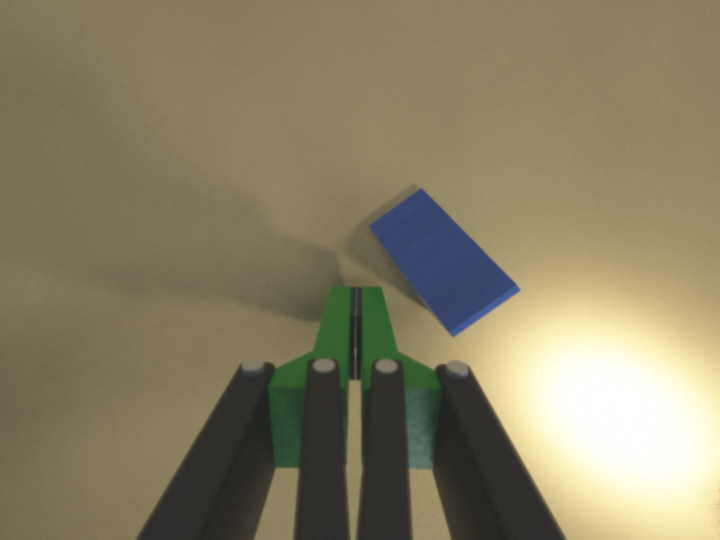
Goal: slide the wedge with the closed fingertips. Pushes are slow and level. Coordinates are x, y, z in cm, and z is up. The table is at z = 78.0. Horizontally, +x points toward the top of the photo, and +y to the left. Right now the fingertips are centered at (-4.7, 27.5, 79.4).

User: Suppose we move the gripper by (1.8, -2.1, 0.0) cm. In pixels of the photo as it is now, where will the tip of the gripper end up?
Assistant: (419, 263)

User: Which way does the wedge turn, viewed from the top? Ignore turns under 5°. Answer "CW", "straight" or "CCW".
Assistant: CW
